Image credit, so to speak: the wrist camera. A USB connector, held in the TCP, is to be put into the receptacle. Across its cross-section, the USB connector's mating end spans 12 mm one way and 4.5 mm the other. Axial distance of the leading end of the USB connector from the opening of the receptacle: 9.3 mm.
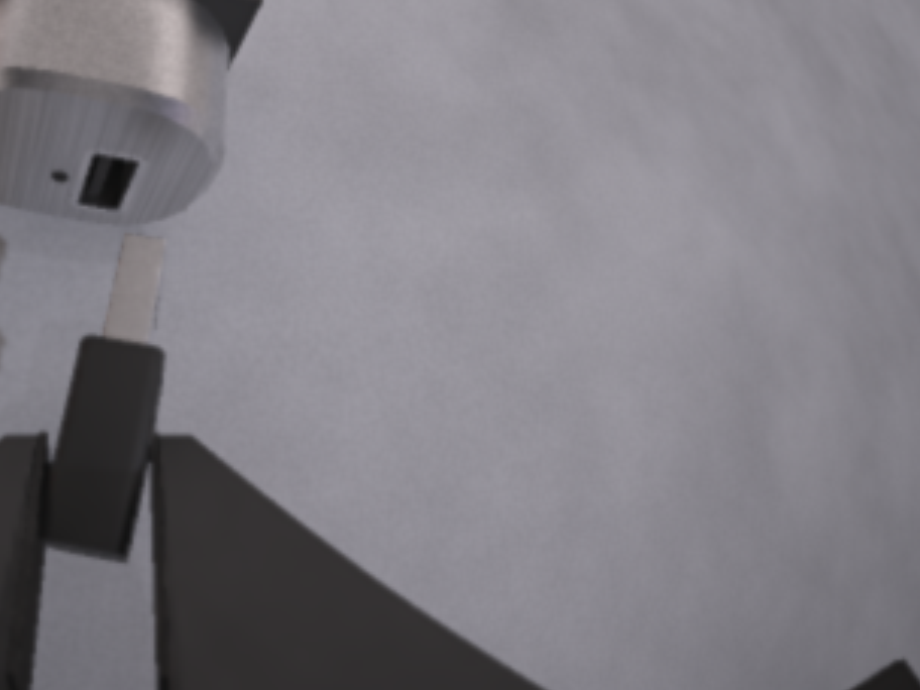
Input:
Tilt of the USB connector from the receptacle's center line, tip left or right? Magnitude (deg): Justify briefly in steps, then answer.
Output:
Tip at [145, 259]
30 mm back along its center line: [89, 533]
If it were straight, that would be at [121, 538]
The difference has a component of 32.5 px left
At about 10.56 px/mm, that's 32.5 / 10.56 = 3.1 mm
Its back end leans asin(3.1 / 30) = 6° that way, so its tip points right
=> 6° right

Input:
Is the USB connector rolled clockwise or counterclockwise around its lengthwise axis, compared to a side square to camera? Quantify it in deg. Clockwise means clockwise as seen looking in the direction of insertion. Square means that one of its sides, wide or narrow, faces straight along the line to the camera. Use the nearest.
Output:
4° counterclockwise

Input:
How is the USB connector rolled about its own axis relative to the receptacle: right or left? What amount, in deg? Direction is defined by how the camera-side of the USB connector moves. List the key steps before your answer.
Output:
Across its tip, its midline runs from [125, 256] to [165, 263]
Matched to the receptacle, that would run from [125, 254] to [165, 264]
So it's rolled about 12° left
=> 12° left

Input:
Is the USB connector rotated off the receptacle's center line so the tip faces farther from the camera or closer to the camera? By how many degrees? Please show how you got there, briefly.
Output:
If it were straight, the USB connector would be seen about 66° from end-on
It's seen about 65° from end-on
Its back end leans 66 - 65 = 1° closer to the camera, so its tip points farther from the camera
=> 1° farther
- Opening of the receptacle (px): [106, 183]
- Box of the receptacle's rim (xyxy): [76, 151, 140, 211]
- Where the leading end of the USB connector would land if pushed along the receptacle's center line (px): [151, 185]
